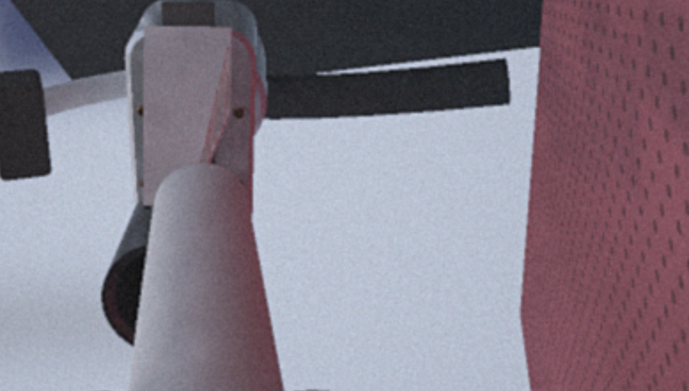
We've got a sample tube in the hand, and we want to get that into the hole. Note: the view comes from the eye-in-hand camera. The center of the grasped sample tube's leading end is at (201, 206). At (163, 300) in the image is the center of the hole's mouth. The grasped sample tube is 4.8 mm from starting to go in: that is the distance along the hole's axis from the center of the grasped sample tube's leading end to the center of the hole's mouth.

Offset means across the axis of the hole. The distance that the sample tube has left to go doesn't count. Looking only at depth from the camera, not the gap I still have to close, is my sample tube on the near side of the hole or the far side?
It's on the near side.

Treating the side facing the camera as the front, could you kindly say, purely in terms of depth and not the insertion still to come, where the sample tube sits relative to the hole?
In front of it

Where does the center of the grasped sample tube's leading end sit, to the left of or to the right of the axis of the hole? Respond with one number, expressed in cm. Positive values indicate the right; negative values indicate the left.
0.46

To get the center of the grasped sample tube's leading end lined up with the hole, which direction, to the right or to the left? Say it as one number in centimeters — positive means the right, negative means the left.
-0.46

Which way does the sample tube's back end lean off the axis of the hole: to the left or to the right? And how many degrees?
5° right

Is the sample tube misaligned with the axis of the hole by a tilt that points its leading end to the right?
No
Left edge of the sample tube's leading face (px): (159, 198)
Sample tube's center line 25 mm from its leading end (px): (202, 247)
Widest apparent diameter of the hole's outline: 101 px
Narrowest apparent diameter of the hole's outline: 89 px
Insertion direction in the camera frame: [0.03, -0.28, 0.96]
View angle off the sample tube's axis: 22°
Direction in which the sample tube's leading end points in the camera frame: [-0.05, -0.29, 0.95]
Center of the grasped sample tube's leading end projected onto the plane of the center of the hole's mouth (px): (202, 200)
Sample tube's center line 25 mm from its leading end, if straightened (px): (193, 246)
